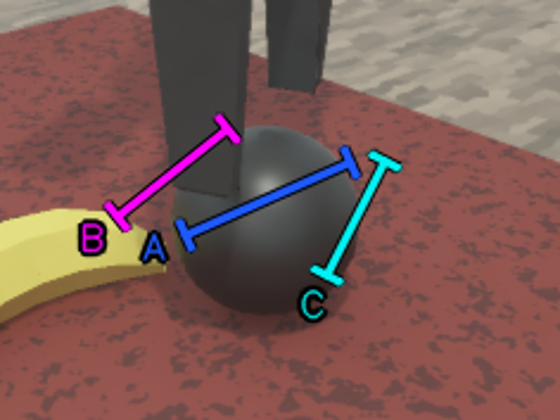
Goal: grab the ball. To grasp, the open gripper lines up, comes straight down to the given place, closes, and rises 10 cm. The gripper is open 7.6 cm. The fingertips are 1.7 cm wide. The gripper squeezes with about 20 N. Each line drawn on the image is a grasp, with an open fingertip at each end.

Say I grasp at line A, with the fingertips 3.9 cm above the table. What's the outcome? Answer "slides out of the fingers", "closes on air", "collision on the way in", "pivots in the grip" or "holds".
holds
